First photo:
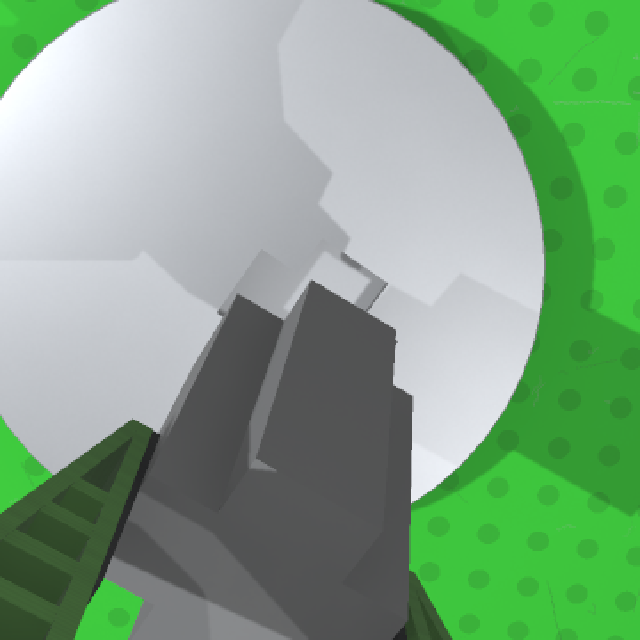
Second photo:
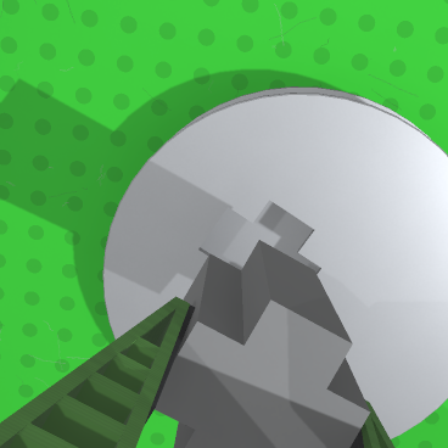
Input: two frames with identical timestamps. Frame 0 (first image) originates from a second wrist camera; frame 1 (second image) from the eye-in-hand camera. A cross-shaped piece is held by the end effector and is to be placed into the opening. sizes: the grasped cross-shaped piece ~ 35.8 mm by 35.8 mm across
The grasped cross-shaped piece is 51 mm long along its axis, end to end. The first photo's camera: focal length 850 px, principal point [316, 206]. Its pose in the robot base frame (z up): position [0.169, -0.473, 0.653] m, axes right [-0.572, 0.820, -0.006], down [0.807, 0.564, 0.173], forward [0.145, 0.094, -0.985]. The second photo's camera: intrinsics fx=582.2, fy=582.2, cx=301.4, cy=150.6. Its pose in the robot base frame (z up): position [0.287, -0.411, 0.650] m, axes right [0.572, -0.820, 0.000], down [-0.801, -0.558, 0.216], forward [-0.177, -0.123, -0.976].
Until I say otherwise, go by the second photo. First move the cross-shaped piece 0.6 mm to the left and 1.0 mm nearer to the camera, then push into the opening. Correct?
Not yet. Swing the cross-shaped piece's back end 4.9° to the left and 10.1° further from the camera, pivoting on its leading end. Roll it 3.9° clockwise, as seen from its back end. Then make that move, and slide it straight in.
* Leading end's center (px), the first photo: [301, 380]
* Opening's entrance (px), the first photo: [307, 327]
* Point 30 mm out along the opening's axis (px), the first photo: [305, 378]
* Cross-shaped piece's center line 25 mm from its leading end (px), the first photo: [279, 466]
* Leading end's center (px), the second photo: [253, 313]
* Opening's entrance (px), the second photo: [260, 258]
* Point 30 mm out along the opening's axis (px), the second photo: [252, 303]
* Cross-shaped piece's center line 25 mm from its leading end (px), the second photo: [256, 351]
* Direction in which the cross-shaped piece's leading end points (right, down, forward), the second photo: [-0.11, -0.06, 0.99]
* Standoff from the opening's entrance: 33.8 mm
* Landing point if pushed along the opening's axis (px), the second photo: [261, 262]
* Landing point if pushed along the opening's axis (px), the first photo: [305, 322]
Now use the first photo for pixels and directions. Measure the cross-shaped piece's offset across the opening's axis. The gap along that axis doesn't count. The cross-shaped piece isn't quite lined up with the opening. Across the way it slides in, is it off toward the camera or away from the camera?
toward
